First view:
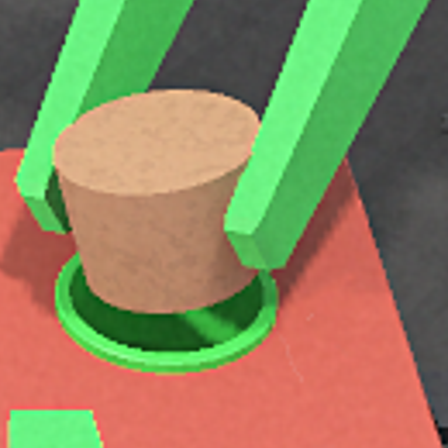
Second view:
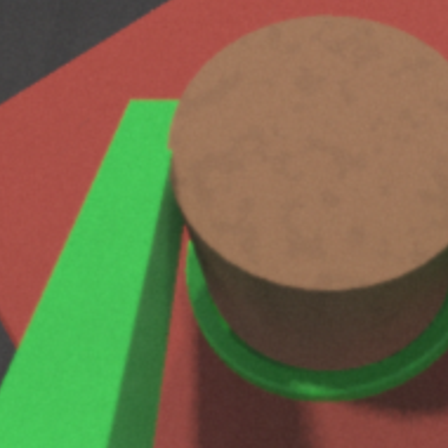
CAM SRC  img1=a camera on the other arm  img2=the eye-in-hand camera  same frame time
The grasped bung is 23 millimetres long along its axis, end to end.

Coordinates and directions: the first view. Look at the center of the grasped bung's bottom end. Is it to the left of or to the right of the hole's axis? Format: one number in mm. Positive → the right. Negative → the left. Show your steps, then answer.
Lower end at (173, 263), hole at (166, 291)
Gap along the axis ≈ 3.9 mm
Pushed straight in, it lands at (172, 282)
Its miss has a component of 6.3 px to the right
Scale that way ≈ 6.22 px/mm
Offset = 6.3 / 6.22 = 1.0 mm
Answer: 1.0
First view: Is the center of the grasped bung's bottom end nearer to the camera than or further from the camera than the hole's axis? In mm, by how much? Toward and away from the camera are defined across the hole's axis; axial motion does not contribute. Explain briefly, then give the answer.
The first view: lower end at (173, 263), hole at (166, 291)
The second view: lower end at (328, 251), hole at (332, 247)
Let g be the gap along the axis, d the offset away from the first view's camera, and s the offset to the right in the first view
s ≈ 1.0 mm
In the first view it looks 4.5 mm out along the axis: 0.79 g + 0.62 d = 4.5
In the second view it looks -0.2 mm out along the axis: 0.51 g - 0.85 d - 0.13 s = -0.2
Solving: g = 3.8 mm, d = 2.4 mm
Answer: further, 2.4 mm
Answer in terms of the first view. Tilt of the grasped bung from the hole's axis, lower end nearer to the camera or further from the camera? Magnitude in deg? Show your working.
If it were straight, the grasped bung would be seen about 53° from end-on
It's seen about 58° from end-on
Its tail end leans 58 - 53 = 5° further from the camera, so its lower end points nearer to the camera
Answer: nearer, 5°
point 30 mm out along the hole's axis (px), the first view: (172, 137)
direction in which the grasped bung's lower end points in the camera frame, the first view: [0.17, 0.85, 0.49]
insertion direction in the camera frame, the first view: [0.04, 0.81, 0.59]
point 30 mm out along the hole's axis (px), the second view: (283, 103)
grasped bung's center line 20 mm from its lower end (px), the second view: (328, 157)
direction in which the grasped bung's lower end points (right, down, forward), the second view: [0.00, 0.64, 0.77]
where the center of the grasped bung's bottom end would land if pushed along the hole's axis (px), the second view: (333, 267)
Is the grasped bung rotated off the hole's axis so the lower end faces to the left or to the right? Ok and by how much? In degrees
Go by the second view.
left, 9°
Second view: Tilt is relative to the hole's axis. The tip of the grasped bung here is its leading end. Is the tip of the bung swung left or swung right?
It's swung left.
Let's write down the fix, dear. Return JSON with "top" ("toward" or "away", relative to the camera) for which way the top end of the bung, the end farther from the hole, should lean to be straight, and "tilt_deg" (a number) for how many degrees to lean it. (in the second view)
{"top": "away", "tilt_deg": 3}
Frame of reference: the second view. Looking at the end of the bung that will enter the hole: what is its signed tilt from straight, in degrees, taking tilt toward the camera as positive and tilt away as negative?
-3°
